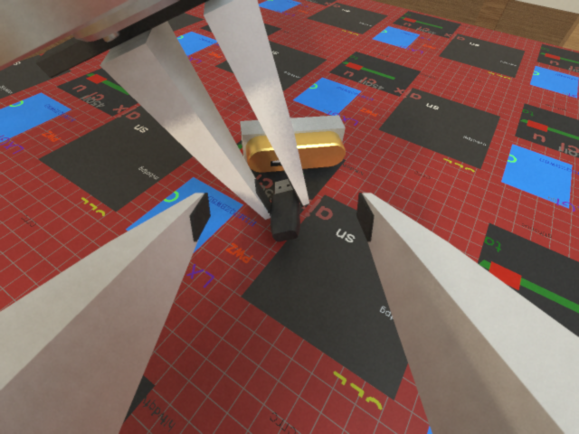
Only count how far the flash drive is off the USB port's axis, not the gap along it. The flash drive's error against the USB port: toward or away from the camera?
Toward

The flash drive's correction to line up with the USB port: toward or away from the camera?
Away

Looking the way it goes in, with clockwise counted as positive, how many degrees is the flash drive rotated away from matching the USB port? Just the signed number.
-22

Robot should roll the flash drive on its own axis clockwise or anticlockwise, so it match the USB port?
clockwise

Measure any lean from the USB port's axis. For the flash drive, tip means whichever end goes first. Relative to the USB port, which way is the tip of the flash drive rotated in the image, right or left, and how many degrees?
Right, 10 degrees

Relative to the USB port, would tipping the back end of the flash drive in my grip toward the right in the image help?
Yes
